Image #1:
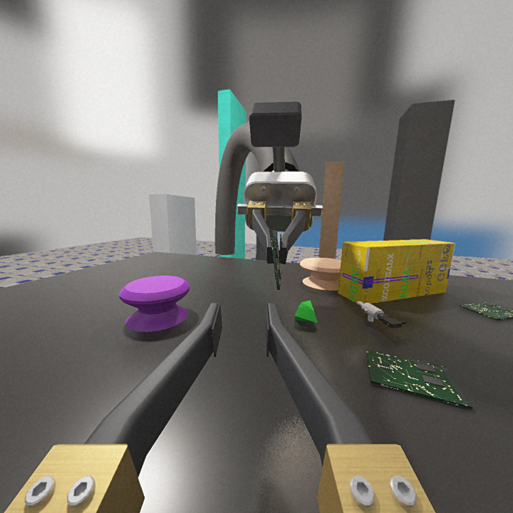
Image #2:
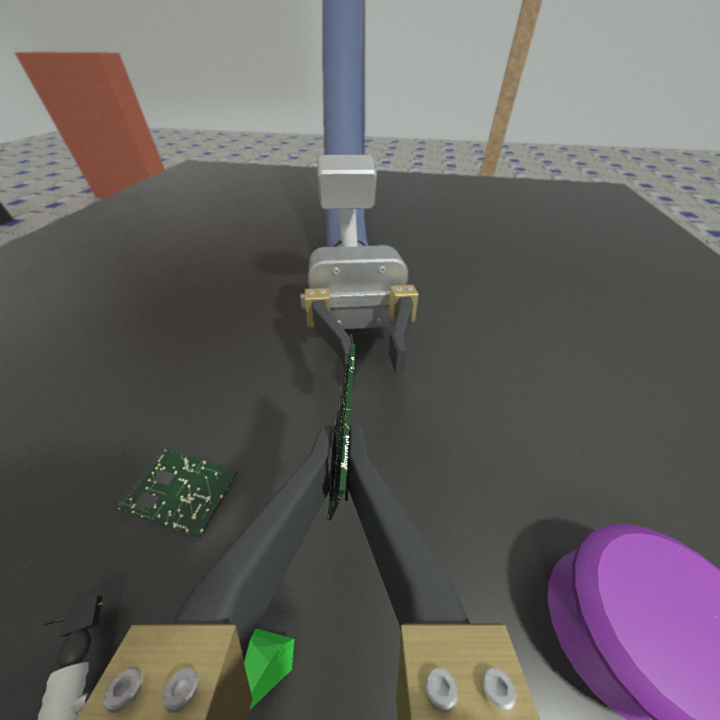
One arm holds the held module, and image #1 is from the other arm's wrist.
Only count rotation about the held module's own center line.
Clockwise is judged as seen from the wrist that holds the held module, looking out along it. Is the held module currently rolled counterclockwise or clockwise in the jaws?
clockwise
